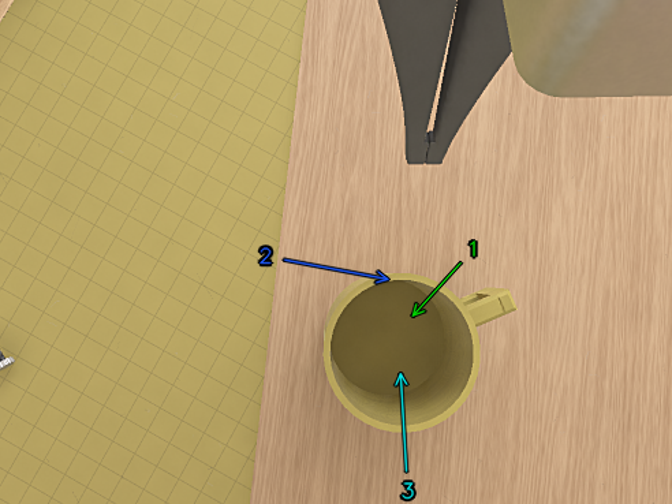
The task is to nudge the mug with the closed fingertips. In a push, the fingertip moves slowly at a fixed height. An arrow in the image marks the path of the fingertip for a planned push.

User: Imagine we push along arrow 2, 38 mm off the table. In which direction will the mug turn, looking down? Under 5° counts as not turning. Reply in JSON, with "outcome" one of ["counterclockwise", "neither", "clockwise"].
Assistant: {"outcome": "clockwise"}
